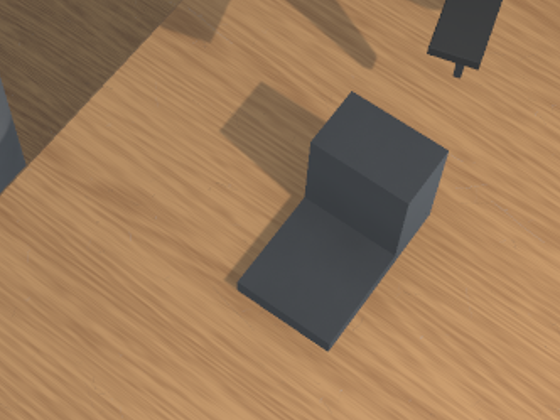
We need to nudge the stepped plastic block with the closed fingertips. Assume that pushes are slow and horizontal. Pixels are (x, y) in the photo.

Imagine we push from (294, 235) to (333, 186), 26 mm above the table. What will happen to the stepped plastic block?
It slides, and turns clockwise by about 20° (seen from above).
